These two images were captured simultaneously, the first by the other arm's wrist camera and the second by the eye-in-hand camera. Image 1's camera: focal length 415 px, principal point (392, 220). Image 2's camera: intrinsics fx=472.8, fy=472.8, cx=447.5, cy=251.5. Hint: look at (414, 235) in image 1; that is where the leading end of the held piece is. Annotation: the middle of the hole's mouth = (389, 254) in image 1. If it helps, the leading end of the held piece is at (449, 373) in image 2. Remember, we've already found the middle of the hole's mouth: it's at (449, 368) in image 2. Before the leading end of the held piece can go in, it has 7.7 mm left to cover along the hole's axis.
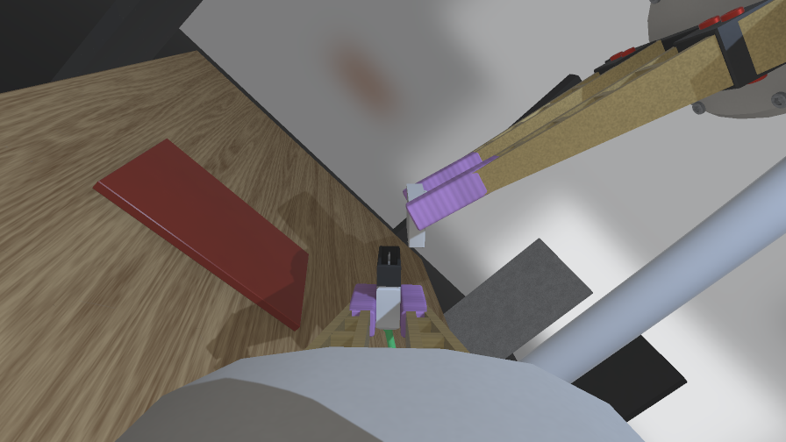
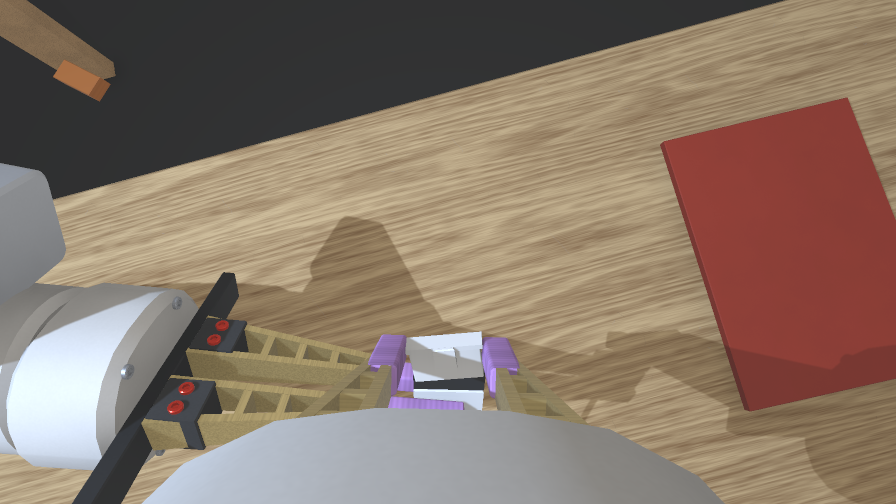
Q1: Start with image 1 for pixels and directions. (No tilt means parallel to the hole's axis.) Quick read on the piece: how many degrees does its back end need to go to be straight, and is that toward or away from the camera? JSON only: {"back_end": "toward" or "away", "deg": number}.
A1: {"back_end": "away", "deg": 9}

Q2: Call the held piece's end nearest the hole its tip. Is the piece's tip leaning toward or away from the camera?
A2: It's leaning away from the camera.
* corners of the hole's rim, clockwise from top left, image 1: (382, 246), (396, 246), (397, 264), (380, 264)
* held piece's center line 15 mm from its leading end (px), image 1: (416, 195)
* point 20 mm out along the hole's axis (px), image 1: (390, 201)
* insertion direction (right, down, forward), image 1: [-0.02, 0.98, 0.20]
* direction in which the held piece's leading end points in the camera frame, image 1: [-0.01, 0.94, 0.34]
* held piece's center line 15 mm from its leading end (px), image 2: (443, 343)
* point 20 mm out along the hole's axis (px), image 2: (450, 329)
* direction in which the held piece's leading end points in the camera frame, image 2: [0.13, 0.82, 0.56]
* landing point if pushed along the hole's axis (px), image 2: (449, 387)
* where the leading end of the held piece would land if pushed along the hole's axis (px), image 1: (414, 255)

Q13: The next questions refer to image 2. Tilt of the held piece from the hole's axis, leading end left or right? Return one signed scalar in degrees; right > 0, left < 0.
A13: 8

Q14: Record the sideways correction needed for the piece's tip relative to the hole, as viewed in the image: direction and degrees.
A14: Left, 8°
